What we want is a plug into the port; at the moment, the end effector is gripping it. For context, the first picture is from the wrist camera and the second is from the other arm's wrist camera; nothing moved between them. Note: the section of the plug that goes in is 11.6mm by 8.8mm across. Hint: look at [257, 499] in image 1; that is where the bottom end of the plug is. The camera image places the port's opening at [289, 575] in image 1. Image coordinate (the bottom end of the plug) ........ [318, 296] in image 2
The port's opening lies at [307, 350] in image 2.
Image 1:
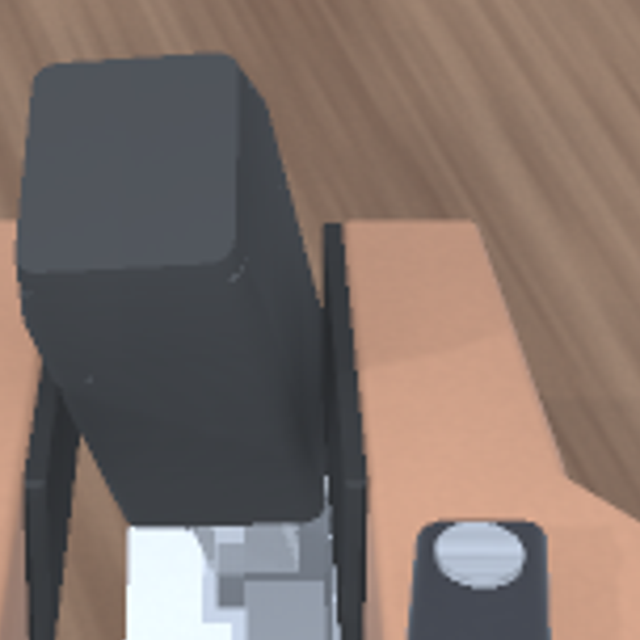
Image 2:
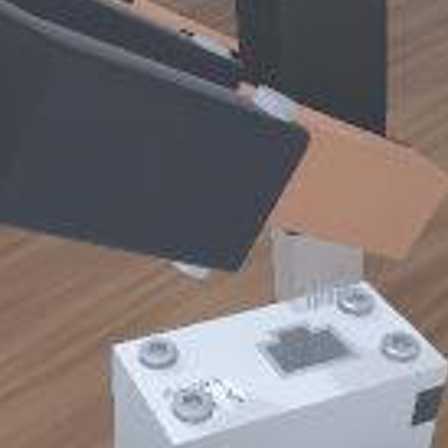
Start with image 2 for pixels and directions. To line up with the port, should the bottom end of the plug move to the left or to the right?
Left
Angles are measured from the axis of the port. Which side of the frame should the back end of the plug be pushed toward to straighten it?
Right
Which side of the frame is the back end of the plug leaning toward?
Left
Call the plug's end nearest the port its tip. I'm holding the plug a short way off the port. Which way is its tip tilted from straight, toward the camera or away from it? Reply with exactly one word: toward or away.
toward
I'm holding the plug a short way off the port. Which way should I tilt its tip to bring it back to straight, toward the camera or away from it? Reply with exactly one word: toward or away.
away
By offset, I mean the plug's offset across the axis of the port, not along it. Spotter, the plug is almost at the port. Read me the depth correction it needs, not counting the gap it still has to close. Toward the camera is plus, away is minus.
+4 mm
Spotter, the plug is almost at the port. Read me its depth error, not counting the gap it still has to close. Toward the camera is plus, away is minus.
-4 mm
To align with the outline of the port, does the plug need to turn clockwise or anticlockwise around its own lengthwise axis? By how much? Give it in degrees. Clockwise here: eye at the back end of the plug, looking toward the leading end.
Anticlockwise, 2 deg
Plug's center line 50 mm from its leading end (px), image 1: [133, 170]
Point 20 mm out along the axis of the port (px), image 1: [294, 458]
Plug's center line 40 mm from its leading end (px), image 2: [310, 40]
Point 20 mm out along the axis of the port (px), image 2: [321, 244]
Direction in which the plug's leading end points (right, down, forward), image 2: [0.11, 0.87, 0.49]
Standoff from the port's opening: 8 mm
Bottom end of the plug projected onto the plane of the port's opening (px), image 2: [313, 337]
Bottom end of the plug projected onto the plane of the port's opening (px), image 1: [256, 545]
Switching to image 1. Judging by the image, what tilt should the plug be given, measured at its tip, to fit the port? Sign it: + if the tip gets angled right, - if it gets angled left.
-9°
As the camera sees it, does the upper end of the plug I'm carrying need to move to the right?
Yes
